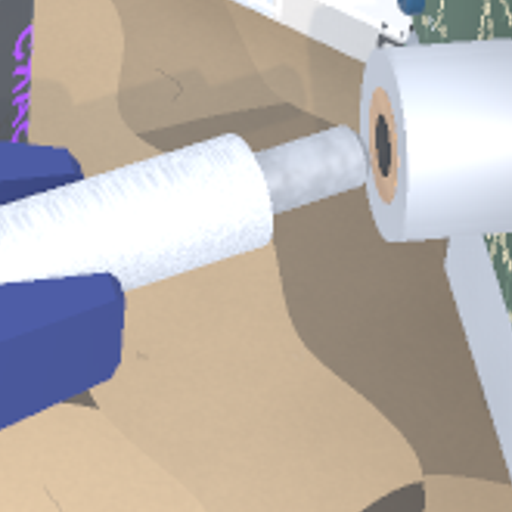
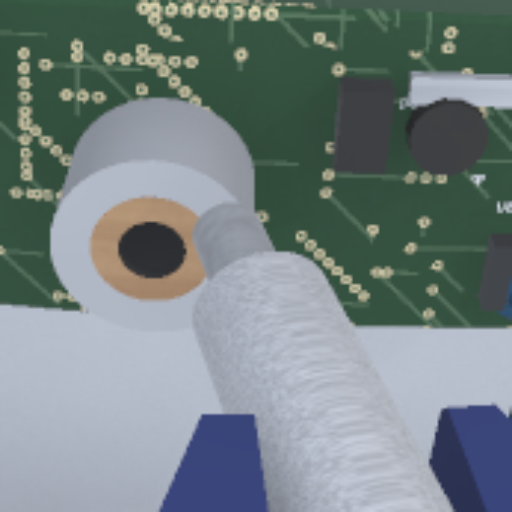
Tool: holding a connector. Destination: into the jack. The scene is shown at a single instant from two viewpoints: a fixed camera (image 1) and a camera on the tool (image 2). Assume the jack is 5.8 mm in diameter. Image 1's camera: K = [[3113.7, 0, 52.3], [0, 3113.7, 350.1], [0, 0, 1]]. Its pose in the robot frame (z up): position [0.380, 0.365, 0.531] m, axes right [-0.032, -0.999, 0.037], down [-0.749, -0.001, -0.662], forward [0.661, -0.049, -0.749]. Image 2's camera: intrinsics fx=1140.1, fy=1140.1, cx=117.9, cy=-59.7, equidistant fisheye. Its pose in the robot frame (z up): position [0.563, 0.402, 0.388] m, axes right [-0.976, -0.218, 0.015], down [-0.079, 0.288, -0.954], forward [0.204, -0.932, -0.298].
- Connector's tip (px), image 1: (359, 152)
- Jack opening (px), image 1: (383, 145)
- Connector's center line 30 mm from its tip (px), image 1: (44, 254)
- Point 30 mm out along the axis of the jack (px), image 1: (52, 171)
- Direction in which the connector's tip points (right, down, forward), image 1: [0.91, -0.30, 0.27]
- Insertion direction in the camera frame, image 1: [0.99, -0.09, 0.12]
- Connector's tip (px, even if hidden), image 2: (224, 225)
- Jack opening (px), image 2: (151, 250)
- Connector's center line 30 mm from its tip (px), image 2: (347, 498)
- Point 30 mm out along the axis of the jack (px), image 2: (113, 502)
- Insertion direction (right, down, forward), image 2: [0.10, -0.30, 0.95]
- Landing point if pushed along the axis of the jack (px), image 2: (225, 200)
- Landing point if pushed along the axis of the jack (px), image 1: (405, 149)

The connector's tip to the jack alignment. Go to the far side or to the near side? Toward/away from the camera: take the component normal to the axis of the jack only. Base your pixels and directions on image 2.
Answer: Far side

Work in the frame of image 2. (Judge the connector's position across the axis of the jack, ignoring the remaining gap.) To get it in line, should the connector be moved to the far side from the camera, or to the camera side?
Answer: To the far side from the camera, 5.6 mm.

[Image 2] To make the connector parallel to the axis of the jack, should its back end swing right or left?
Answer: Left

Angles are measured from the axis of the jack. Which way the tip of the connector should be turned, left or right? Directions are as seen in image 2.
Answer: It should be turned to the right.

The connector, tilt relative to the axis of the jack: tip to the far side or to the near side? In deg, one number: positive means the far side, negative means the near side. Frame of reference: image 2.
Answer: -1
